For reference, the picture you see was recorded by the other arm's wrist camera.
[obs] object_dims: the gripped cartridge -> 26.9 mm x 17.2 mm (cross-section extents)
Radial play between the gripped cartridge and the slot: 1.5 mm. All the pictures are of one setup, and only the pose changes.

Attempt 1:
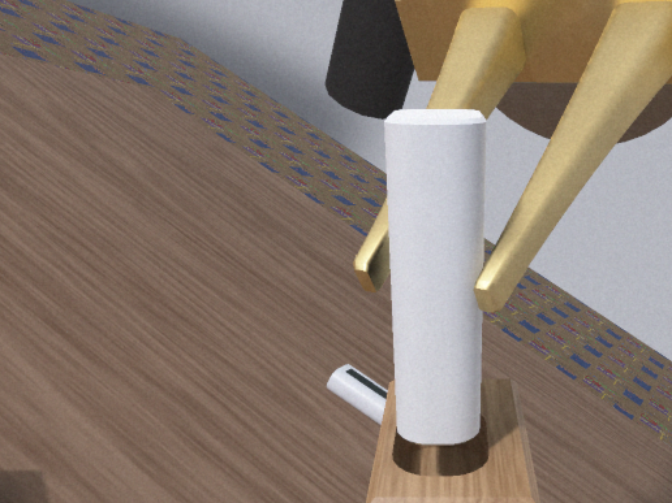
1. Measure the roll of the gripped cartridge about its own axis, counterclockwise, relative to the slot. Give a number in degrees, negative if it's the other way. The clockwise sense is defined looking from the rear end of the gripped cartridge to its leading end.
0
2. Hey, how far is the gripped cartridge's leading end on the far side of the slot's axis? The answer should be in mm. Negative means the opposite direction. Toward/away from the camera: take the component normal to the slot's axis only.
1.2
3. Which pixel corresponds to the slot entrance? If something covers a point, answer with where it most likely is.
x=441, y=437

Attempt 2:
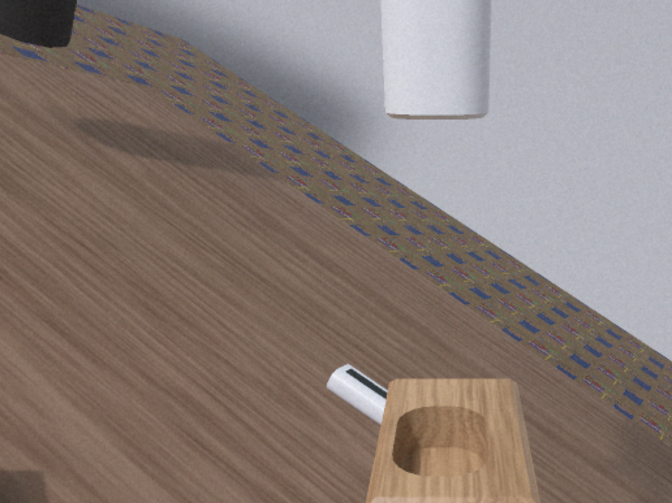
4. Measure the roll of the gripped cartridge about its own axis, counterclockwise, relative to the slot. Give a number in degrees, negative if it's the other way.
0
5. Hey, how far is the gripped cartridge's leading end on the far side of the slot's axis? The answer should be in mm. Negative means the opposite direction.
0.0
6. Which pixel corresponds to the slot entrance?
x=441, y=437

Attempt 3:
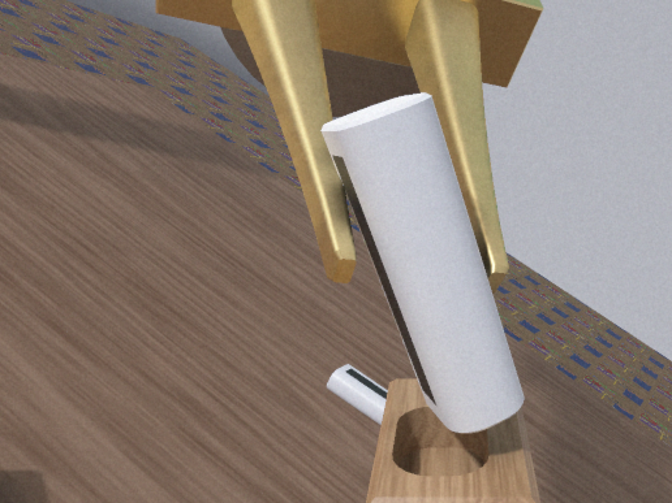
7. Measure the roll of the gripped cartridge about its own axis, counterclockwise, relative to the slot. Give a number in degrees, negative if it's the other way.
21
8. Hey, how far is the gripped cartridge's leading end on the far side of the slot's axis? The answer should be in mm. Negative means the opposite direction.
0.8
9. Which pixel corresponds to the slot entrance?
x=441, y=437

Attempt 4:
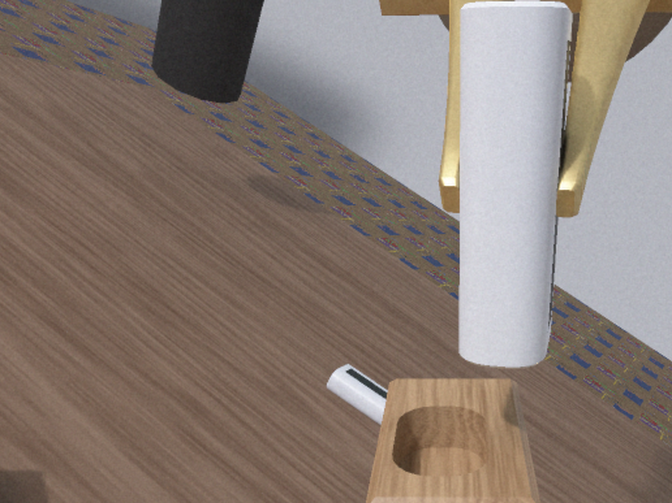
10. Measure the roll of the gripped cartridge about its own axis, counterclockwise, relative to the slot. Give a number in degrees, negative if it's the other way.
-11
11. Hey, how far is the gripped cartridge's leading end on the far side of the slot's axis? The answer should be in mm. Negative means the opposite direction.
2.6
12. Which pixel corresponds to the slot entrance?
x=441, y=437

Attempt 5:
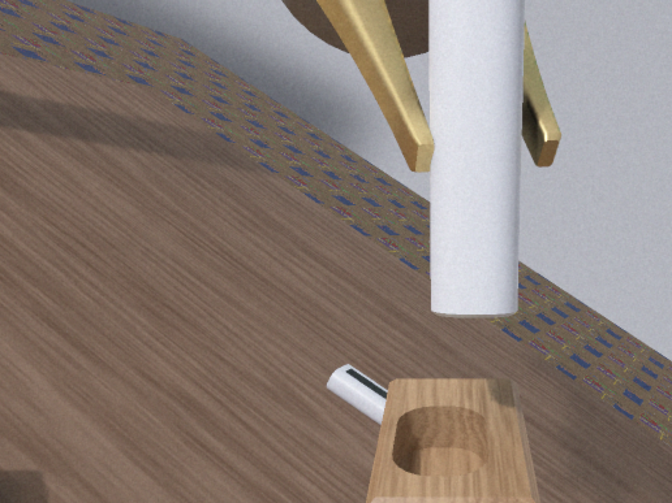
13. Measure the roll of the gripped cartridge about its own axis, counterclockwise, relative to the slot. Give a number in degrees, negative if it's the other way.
-3
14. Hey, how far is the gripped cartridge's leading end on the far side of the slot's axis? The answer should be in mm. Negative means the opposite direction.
6.4
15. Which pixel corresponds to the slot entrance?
x=441, y=437

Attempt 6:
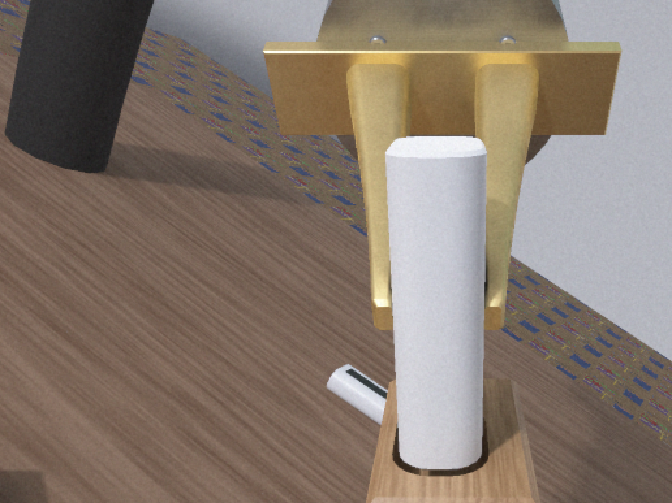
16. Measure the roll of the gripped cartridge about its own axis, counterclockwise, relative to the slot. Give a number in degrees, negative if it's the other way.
0
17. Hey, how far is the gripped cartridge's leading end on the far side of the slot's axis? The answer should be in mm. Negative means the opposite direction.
-0.5
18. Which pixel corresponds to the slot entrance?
x=441, y=437

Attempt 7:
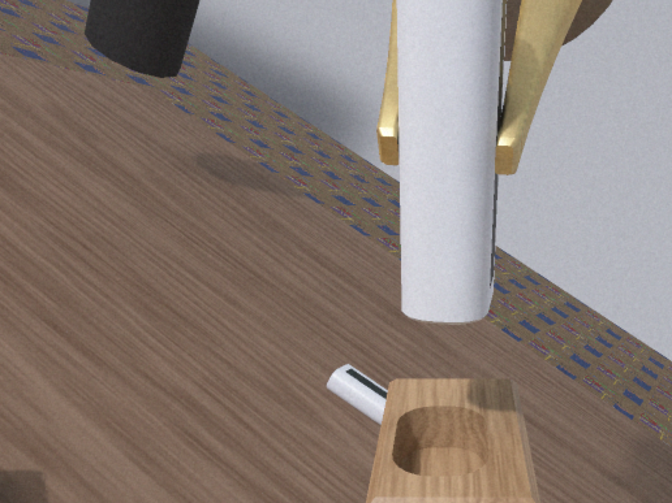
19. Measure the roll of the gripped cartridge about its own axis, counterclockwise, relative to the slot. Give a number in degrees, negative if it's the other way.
-8
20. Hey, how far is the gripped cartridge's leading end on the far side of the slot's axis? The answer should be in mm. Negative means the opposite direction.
6.4
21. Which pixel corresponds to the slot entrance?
x=441, y=437

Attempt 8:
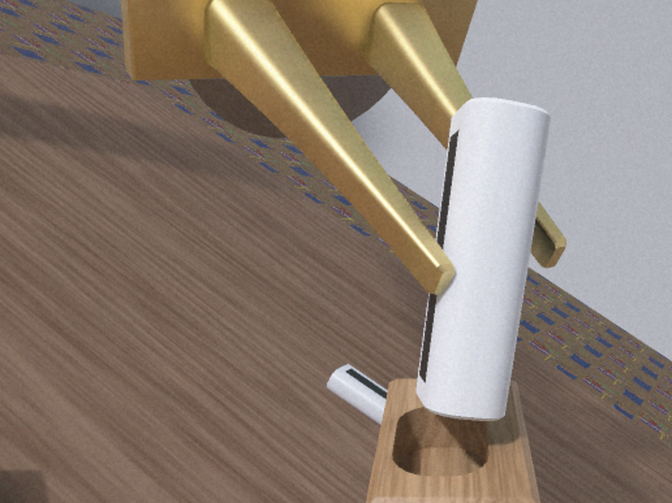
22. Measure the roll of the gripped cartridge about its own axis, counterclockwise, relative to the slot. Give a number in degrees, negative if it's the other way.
9
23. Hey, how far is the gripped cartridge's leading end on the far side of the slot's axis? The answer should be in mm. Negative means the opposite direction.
3.1
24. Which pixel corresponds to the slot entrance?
x=441, y=437
